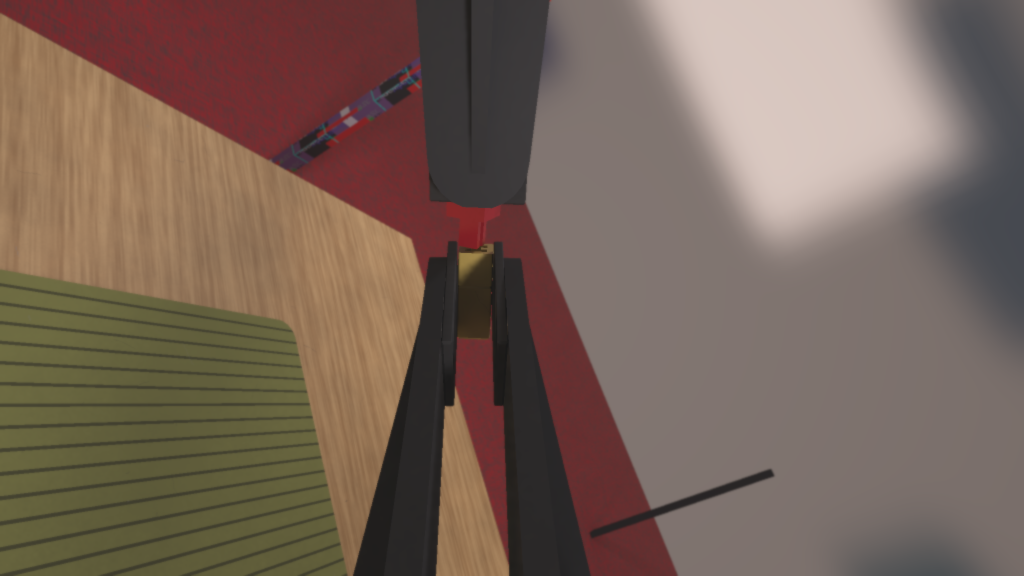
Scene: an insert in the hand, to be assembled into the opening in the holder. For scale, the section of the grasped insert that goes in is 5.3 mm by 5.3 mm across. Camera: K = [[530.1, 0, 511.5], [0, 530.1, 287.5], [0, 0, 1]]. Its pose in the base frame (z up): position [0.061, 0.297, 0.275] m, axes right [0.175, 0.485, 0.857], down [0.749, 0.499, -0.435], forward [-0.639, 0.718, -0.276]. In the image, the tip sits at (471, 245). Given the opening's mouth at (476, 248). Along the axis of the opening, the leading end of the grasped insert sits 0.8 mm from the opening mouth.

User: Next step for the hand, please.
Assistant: Tilt the insert's back end 2° to the left, pivoting on its tip. Roll it 22° anticlockwise, as seen from its back end. Shift the insert 1 mm to the right. Then guide it straight in.

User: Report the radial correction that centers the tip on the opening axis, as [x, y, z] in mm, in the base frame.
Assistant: [0.2, 0.7, 1.1]

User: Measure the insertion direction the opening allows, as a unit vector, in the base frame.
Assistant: [0.46, 0.70, -0.55]

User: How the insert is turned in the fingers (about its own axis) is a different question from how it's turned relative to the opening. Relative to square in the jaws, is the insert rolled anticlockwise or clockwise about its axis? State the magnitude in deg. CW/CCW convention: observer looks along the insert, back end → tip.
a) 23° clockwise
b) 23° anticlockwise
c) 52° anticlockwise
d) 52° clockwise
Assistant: a

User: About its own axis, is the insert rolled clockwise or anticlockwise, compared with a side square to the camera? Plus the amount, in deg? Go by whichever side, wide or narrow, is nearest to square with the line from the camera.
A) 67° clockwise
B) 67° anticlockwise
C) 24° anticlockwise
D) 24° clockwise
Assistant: D

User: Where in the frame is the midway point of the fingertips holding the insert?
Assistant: (478, 195)

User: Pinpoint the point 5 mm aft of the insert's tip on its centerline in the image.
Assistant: (472, 227)

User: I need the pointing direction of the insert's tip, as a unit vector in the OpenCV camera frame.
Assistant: [-0.09, 0.93, 0.35]

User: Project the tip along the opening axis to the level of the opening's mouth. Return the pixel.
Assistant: (471, 248)

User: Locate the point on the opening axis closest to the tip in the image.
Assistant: (476, 245)
